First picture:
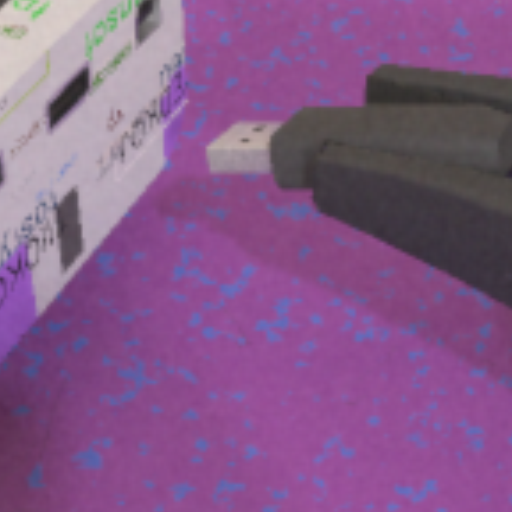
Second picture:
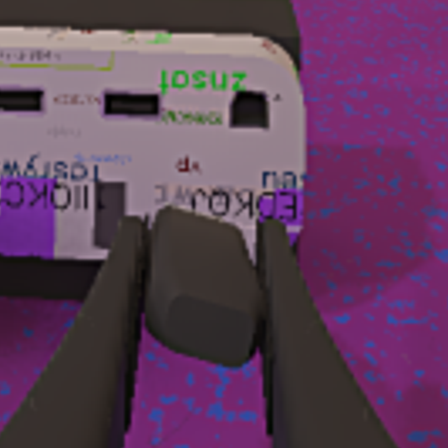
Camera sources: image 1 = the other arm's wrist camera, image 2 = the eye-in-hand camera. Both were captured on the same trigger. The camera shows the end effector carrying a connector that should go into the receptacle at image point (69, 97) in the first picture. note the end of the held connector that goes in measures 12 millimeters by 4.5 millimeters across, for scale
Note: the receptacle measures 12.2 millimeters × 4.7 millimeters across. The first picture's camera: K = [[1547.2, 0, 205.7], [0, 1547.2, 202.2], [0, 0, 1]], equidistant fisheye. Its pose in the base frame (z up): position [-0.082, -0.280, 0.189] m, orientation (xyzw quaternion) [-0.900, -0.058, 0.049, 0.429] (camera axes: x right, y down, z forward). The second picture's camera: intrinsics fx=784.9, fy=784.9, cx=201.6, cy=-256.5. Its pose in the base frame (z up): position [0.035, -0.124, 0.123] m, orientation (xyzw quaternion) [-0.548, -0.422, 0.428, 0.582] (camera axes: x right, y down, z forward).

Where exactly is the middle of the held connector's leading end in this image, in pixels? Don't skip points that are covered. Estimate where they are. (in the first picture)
(222, 147)
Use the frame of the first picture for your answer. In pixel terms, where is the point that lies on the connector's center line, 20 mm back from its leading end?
(336, 147)
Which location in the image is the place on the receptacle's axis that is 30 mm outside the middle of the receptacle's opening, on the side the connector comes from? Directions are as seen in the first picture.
(241, 143)
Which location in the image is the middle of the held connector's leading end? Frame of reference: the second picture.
(192, 222)
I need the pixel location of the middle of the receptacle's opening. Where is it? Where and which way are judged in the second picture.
(131, 104)
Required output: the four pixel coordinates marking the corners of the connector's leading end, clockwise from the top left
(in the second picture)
(165, 201), (225, 218), (219, 244), (159, 227)
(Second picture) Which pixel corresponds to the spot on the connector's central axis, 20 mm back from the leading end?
(197, 258)
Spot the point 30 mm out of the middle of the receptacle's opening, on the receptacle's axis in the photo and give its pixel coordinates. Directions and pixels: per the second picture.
(110, 172)
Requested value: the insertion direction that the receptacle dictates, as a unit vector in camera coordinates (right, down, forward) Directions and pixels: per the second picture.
[0.04, 0.04, 1.00]
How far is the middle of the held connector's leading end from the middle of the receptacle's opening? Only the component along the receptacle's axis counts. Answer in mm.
19.1 mm
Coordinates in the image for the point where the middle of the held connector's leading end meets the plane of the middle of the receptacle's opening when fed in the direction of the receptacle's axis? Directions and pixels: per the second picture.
(196, 173)
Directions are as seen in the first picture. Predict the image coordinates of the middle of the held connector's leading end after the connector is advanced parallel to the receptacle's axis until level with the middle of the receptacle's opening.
(121, 120)
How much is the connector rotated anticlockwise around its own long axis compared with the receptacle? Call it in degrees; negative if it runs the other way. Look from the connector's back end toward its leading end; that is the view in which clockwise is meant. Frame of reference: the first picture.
-14
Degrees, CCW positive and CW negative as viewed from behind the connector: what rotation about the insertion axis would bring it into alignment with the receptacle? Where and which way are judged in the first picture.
14°
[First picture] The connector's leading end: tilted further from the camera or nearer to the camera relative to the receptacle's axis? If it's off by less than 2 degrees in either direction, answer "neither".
Further
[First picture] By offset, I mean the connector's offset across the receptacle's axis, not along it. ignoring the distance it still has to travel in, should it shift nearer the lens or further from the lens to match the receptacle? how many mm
nearer the lens, 20.3 mm
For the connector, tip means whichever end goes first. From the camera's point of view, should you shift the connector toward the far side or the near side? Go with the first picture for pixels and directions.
The near side
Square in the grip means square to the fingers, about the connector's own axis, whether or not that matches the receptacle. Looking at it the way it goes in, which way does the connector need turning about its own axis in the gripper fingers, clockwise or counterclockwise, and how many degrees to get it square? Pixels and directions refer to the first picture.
14° counterclockwise
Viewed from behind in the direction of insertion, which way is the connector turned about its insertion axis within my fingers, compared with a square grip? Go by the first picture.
Clockwise
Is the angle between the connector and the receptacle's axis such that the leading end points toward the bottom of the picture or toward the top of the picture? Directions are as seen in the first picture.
Down
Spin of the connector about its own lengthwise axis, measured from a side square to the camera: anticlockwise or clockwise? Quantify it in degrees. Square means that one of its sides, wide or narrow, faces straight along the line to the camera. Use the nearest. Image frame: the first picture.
20 degrees anticlockwise
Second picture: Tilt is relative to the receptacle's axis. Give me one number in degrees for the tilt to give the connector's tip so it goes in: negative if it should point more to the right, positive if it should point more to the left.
-3°
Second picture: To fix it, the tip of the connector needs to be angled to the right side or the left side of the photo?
It needs to be angled to the right side.
